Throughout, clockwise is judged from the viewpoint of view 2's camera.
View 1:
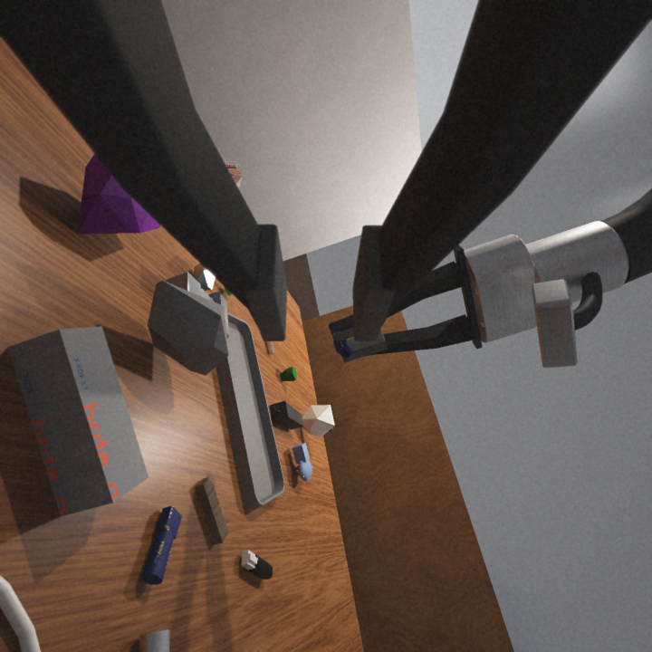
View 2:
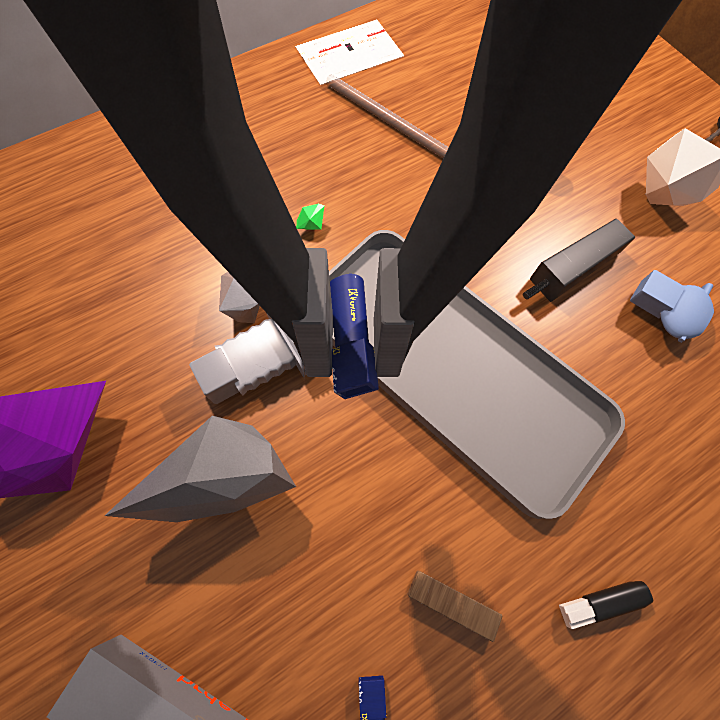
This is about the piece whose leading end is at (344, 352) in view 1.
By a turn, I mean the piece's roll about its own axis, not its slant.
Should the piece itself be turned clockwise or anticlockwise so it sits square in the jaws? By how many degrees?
28° clockwise
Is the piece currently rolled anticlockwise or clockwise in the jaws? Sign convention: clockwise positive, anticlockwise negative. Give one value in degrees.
-28
